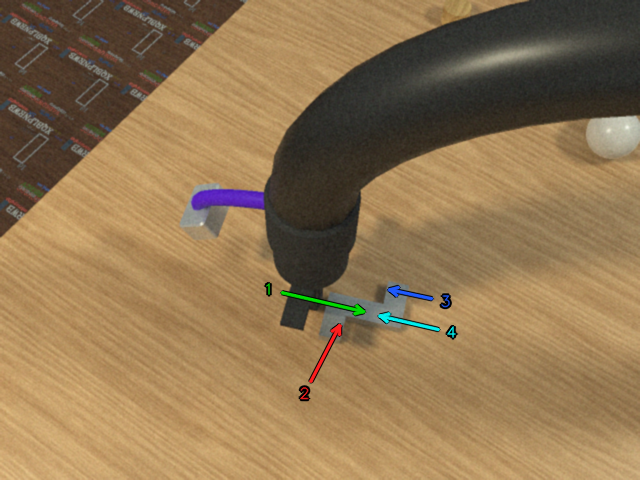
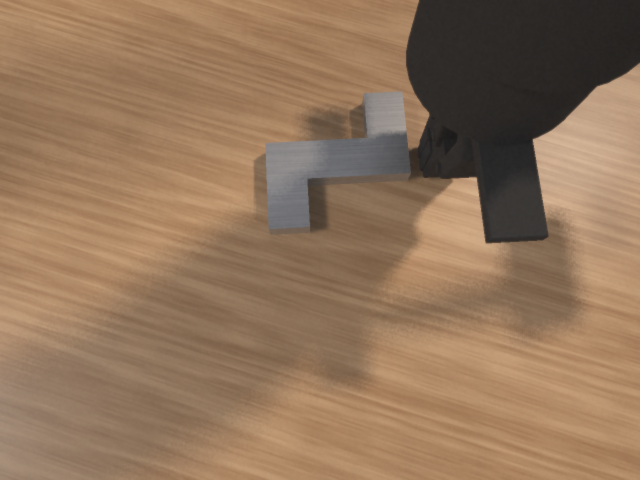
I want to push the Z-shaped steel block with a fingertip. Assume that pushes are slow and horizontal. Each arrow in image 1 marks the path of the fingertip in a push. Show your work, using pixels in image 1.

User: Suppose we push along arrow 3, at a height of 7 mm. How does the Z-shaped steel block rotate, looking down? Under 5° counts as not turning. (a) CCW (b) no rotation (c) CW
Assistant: Center of mass: [364, 312]
Path: [431, 298] to [389, 289]
Looking along the push, its line passes 28 mm right of the center of mass.
Pushing on the right turns it counterclockwise.
Answer: a
